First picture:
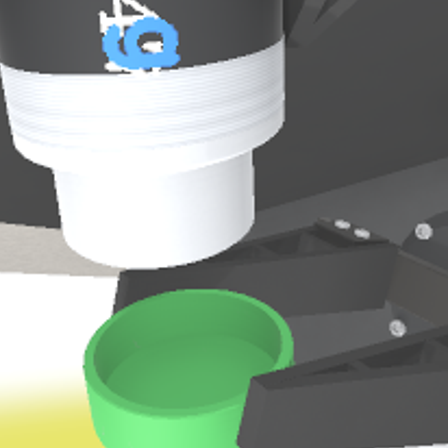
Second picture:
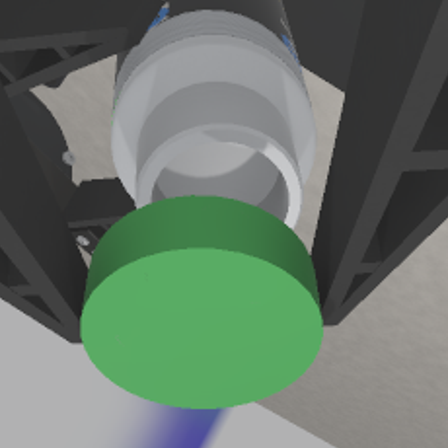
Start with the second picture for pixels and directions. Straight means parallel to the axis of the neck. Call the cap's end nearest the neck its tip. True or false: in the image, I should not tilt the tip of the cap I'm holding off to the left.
False
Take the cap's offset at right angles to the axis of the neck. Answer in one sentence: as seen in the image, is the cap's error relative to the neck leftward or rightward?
Its error is leftward.
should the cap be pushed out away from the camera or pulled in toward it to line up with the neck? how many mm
pushed out away from the camera, 1.0 mm
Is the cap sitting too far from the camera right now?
No
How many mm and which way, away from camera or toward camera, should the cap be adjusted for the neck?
1.0 mm away from the camera.
